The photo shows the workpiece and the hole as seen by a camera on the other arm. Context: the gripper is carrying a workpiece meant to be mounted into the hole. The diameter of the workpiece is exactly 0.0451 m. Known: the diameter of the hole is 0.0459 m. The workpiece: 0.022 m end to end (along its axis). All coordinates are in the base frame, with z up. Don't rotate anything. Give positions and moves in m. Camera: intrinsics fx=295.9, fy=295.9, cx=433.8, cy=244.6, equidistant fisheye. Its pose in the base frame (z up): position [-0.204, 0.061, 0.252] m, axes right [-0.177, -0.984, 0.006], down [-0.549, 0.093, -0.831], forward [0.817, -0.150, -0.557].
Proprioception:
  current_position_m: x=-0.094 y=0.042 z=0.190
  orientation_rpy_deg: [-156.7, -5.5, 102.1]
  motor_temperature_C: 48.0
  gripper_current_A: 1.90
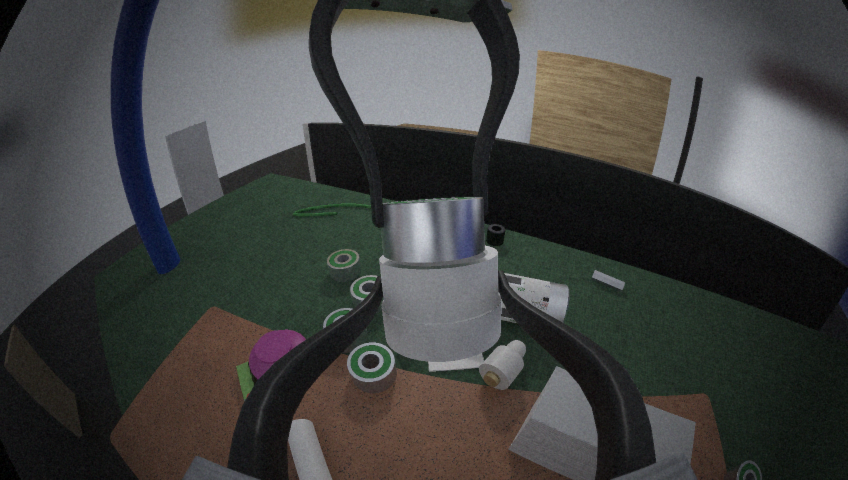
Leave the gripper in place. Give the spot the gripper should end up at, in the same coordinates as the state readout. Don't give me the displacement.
x=-0.094 y=0.042 z=0.190
